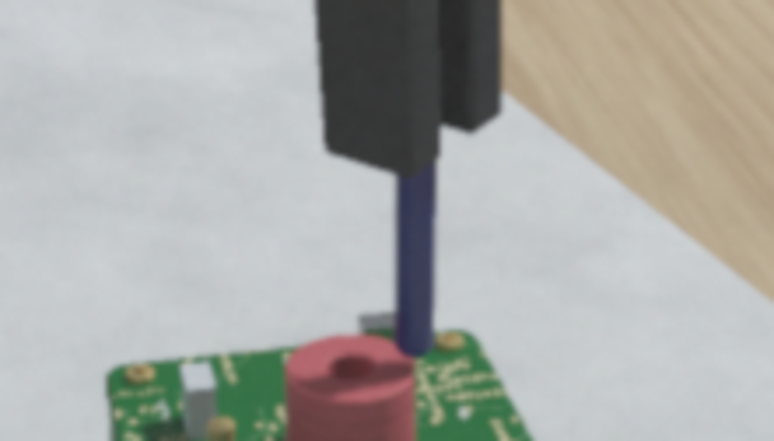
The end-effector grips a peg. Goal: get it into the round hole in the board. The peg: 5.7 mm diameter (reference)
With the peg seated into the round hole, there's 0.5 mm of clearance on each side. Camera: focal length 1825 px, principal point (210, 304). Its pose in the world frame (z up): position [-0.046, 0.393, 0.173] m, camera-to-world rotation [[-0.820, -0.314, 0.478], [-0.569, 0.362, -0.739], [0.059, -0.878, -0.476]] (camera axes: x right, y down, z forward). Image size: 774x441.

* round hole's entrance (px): (350, 365)
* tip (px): (413, 356)
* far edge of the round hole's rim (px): (350, 353)
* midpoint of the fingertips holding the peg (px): (414, 133)
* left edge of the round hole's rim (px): (326, 365)
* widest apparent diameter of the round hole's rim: 48 px
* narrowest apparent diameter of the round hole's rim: 25 px
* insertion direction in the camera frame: [0.04, 0.87, 0.49]
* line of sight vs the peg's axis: 63°
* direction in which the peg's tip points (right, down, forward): [0.04, 0.90, 0.43]
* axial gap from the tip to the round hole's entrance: 2 mm
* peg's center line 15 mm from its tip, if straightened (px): (415, 261)
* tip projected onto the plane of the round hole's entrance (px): (413, 366)

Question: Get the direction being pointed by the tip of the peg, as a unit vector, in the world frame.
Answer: [-0.11, -0.01, -0.99]

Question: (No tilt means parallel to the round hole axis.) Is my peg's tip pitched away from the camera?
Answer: No.

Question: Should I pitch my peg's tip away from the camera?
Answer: Yes.

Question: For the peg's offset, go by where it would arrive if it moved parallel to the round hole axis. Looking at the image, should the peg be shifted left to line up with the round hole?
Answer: Yes

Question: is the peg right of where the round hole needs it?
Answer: yes

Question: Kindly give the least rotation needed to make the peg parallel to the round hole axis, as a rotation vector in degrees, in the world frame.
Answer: [-3, -2, 0]

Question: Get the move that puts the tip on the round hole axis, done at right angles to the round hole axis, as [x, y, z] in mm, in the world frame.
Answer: [7.6, 4.4, -0.8]

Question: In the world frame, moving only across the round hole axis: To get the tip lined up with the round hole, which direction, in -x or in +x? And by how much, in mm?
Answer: 8 mm +x
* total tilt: 4°
